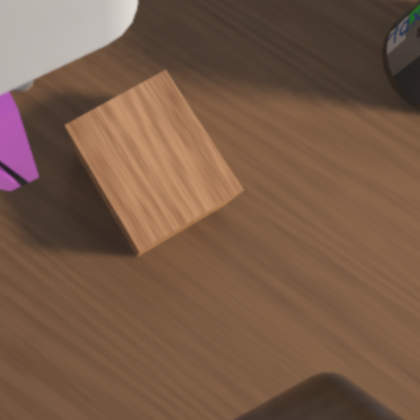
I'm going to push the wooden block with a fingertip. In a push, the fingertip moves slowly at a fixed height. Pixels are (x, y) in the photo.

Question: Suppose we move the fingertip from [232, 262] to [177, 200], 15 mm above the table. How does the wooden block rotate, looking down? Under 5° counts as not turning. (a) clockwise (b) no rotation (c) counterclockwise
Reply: b
